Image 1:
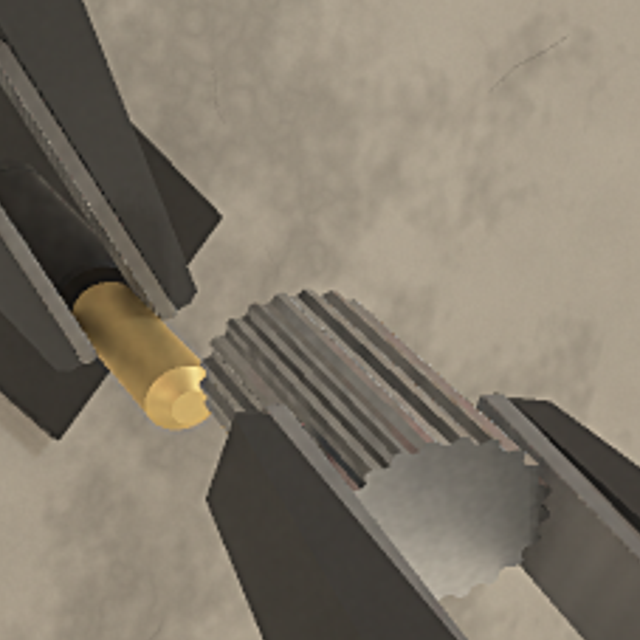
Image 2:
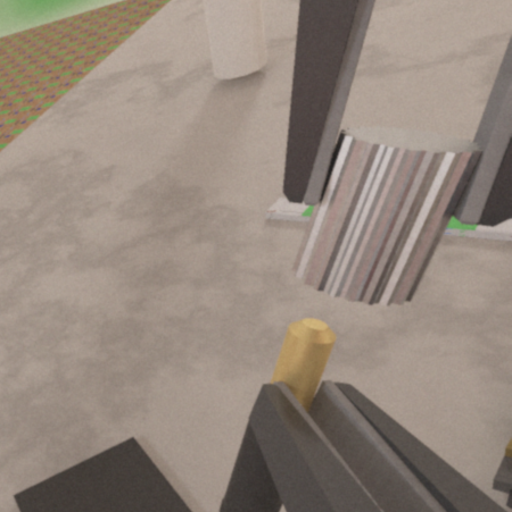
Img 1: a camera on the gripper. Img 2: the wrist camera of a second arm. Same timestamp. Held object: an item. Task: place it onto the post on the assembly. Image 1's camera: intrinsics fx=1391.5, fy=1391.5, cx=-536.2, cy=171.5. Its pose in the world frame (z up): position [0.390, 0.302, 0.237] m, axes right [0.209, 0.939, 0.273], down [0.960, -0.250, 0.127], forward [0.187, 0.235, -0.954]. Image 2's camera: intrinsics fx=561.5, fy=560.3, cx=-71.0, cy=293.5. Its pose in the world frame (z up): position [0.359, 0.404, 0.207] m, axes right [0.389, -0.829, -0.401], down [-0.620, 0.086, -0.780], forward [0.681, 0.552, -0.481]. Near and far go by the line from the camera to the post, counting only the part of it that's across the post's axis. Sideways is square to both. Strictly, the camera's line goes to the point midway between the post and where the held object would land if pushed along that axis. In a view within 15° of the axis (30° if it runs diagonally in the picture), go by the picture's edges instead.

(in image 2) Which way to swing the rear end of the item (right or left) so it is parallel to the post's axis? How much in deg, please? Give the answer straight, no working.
1° left
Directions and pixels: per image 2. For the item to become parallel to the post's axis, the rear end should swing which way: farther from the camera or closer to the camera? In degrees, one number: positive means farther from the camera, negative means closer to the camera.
-2
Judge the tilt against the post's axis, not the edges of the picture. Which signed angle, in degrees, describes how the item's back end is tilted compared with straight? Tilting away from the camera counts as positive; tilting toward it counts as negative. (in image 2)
+2°
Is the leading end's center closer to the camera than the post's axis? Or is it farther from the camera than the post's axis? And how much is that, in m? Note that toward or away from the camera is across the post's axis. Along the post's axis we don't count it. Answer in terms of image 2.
0.0147 m closer
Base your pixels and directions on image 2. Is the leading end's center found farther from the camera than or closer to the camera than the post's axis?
closer
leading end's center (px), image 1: (290, 365)
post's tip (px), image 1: (191, 407)
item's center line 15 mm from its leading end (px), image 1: (384, 466)
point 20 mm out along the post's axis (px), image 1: (295, 524)
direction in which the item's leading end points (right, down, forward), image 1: [0.03, -0.42, 0.91]
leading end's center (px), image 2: (350, 281)
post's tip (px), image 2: (314, 323)
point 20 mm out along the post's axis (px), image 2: (349, 227)
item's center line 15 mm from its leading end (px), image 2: (388, 188)
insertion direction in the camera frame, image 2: [0.04, 0.87, 0.49]
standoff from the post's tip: 0.0166 m
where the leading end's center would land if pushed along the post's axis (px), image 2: (318, 366)
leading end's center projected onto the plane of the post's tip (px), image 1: (201, 282)
